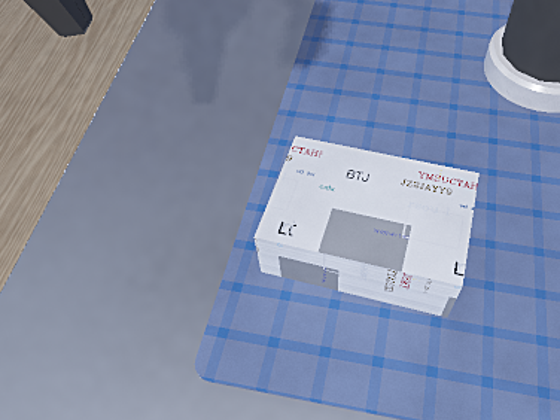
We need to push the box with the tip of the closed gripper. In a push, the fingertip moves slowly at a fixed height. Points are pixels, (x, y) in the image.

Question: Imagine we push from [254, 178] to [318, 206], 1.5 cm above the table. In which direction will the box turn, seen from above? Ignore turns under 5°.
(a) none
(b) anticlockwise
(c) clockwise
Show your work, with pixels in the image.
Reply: In the image, it goes mostly right.
The center of mass is at [368, 223]. Projected to the push's height, it's at [367, 227].
The push's line passes through the center of mass.
Pushing right, through the center of mass, slides it with almost no turn.
Answer: a
